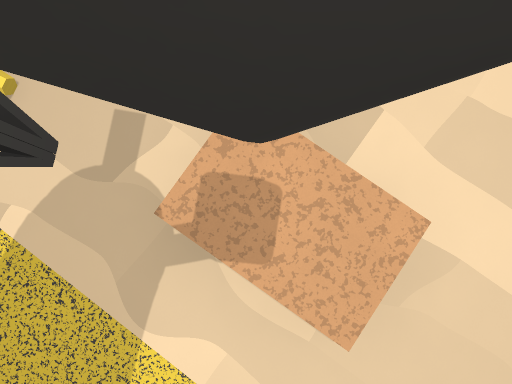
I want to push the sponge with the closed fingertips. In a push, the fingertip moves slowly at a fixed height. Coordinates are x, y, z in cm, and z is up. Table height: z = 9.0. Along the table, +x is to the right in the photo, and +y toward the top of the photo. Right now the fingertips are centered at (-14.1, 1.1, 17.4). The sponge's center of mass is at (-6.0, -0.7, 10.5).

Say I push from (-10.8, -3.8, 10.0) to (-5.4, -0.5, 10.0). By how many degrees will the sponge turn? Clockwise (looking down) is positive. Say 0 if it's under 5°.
0
